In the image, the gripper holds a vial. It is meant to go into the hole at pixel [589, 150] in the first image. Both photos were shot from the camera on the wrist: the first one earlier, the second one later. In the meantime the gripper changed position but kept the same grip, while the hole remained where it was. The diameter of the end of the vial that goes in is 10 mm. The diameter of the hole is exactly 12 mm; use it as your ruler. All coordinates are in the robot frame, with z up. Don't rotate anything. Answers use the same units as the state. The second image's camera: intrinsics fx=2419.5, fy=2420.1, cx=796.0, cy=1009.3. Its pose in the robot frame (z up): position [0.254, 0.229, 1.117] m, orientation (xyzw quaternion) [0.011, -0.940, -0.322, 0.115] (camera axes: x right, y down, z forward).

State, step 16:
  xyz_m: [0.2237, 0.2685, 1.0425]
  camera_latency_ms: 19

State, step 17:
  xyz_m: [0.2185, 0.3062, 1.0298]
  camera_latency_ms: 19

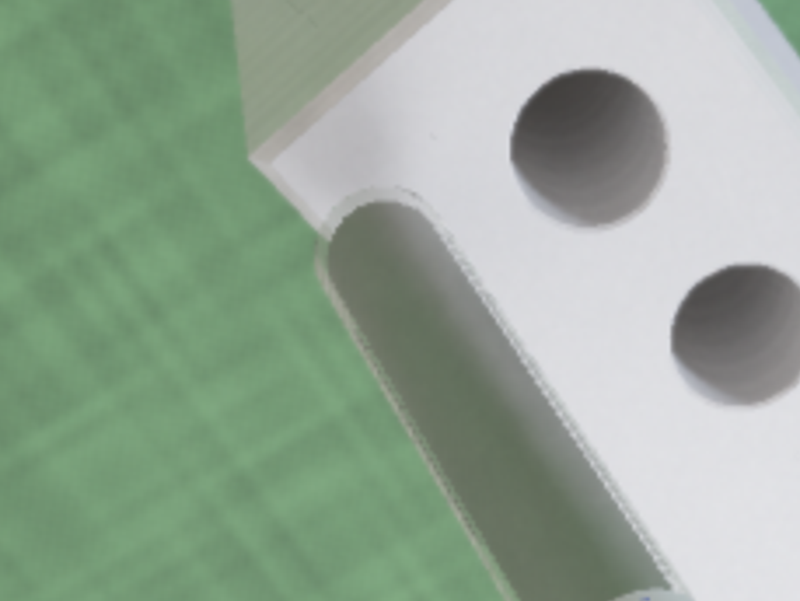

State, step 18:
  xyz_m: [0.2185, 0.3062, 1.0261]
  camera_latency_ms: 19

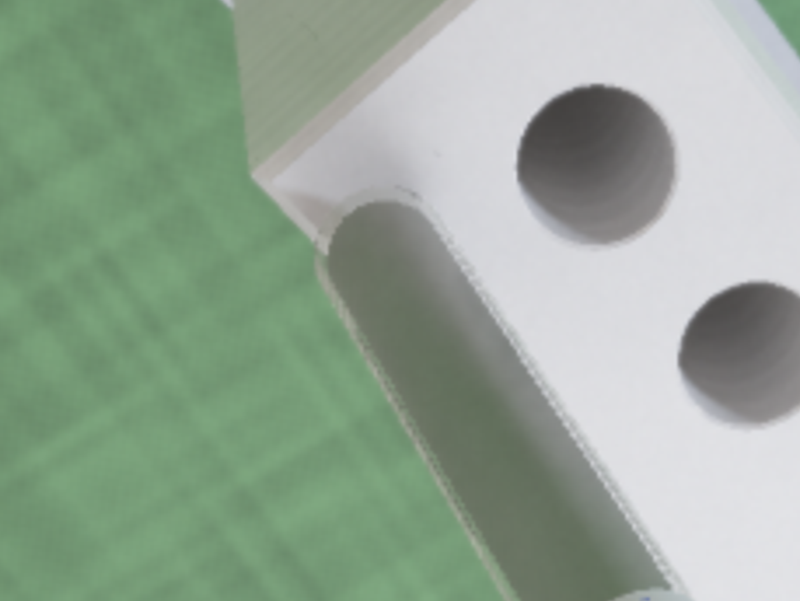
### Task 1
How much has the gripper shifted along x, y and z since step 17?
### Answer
[0.0000, 0.0000, -0.0037]
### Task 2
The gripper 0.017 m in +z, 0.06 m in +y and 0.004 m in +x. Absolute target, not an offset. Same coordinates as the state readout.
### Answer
[0.2225, 0.3662, 1.0431]
